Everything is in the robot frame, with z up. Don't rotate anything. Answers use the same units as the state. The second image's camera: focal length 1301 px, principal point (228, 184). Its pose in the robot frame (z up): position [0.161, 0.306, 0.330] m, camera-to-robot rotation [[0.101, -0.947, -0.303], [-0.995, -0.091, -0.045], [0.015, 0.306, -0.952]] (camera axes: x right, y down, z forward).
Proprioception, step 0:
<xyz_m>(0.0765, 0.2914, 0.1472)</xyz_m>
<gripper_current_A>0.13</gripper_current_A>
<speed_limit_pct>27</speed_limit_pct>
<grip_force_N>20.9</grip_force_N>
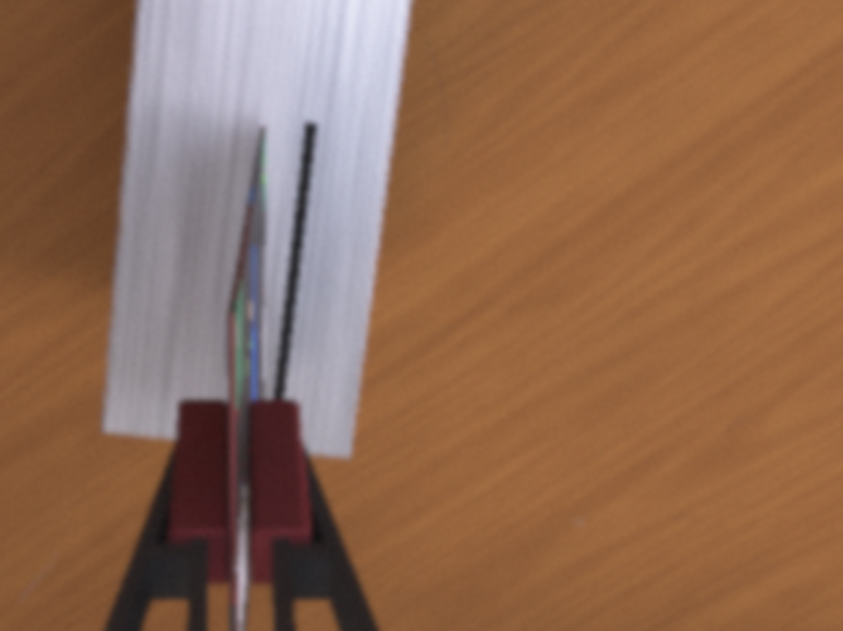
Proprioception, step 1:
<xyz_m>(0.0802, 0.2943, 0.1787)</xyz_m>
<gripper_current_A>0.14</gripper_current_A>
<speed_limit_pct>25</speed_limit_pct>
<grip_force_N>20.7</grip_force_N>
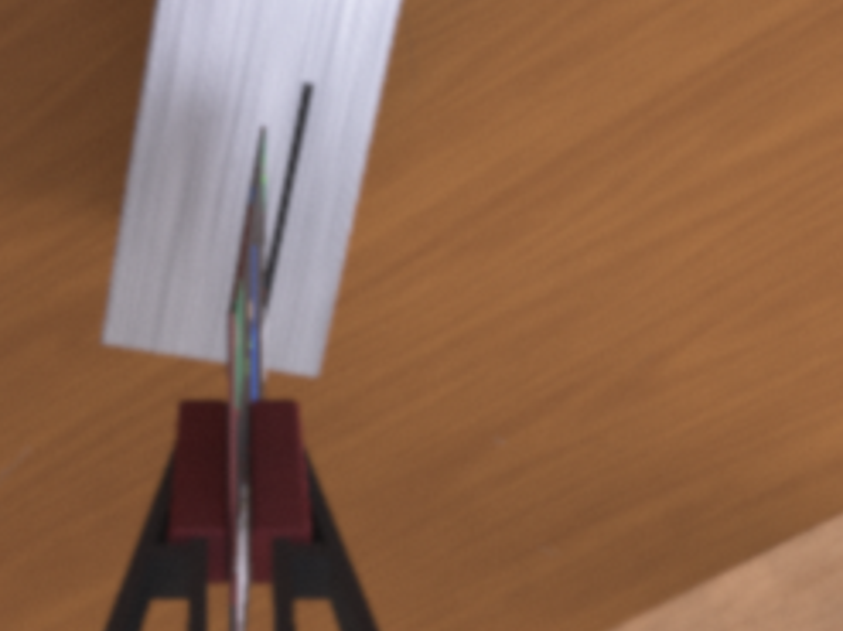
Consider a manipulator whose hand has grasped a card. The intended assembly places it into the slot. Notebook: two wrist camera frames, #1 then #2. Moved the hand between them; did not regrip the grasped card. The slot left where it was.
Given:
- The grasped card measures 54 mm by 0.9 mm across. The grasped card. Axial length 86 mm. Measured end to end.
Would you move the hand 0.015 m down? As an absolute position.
(0.0802, 0.2943, 0.1637)
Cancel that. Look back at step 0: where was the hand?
(0.0765, 0.2914, 0.1472)
